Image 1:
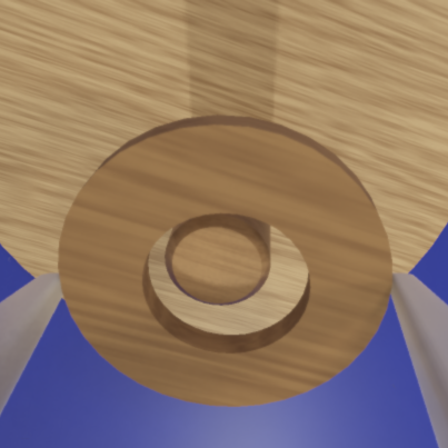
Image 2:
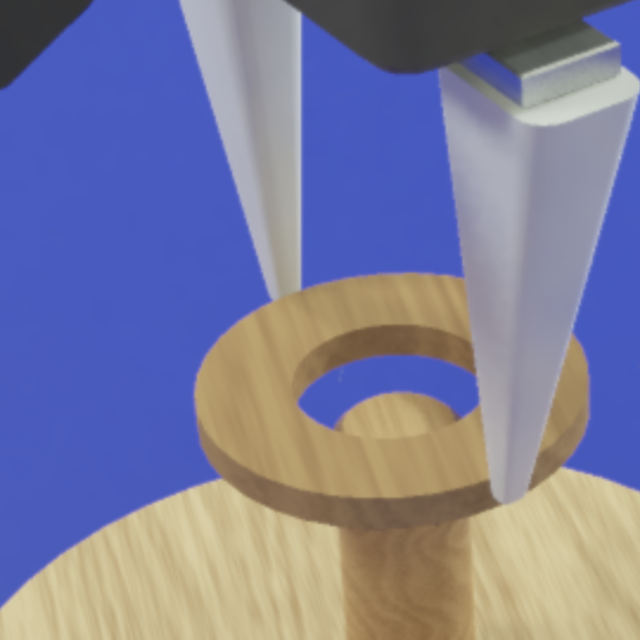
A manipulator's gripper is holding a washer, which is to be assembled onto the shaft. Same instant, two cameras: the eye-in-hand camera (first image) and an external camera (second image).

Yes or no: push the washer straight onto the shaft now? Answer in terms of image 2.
Yes. It's lined up and straight, so guide it straight on.
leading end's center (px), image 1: [228, 272]
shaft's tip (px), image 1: [217, 267]
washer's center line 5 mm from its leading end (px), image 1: [227, 284]
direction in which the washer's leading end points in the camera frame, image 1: [0.00, -0.52, 0.85]
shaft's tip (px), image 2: [398, 424]
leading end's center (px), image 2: [393, 411]
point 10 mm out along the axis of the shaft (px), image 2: [395, 377]
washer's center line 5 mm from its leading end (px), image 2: [392, 387]
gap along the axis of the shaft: 1.1 mm
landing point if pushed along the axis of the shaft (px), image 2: [393, 416]
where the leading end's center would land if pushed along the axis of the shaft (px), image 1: [229, 269]
